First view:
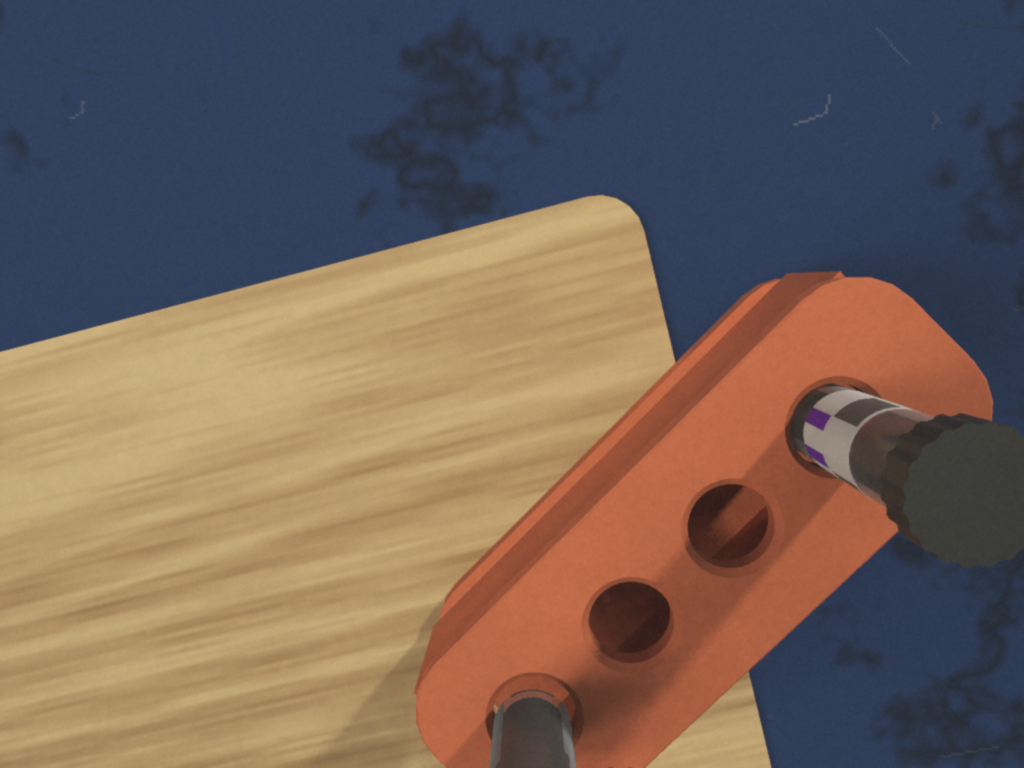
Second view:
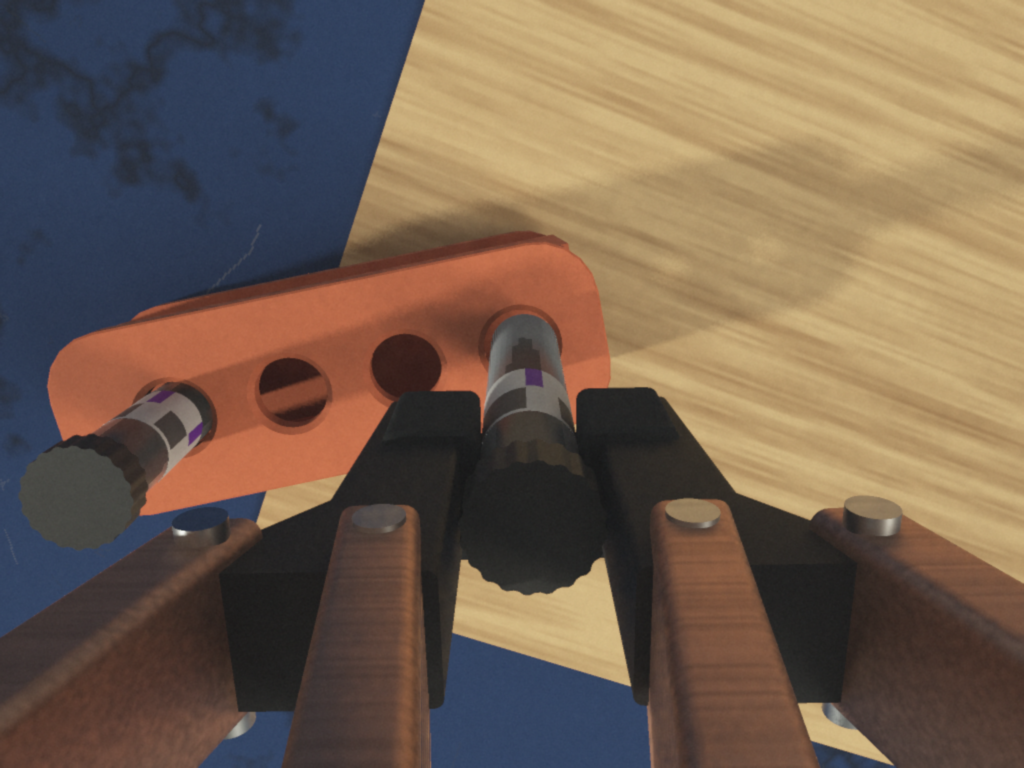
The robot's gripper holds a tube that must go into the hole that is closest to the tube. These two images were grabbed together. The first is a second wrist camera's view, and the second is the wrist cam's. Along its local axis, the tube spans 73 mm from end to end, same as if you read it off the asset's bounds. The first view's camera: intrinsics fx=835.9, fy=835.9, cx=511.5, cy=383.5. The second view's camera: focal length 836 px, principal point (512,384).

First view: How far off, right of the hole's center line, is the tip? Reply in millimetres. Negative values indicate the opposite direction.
-0.3

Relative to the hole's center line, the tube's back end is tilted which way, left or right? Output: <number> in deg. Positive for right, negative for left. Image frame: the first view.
0

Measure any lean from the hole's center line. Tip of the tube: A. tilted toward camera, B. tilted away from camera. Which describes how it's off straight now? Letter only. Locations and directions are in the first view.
B

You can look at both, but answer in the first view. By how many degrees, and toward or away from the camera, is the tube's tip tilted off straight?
5 degrees, away from the camera.

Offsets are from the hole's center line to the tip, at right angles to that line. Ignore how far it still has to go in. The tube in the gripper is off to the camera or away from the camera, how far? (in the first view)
Away from the camera, 0.7 mm.

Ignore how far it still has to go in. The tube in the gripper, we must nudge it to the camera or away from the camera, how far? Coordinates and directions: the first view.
To the camera, 0.7 mm.
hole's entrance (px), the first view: (534,719)
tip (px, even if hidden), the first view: (532,725)
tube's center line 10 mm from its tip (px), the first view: (532,754)
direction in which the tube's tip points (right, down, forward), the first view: [0.02, -0.03, 1.00]
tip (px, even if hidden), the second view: (524,345)
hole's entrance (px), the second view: (520,346)
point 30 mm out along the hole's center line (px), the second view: (533,384)
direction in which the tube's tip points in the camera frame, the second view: [0.00, -0.30, 0.95]
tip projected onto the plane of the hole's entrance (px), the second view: (523,344)
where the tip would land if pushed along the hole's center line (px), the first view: (532,723)
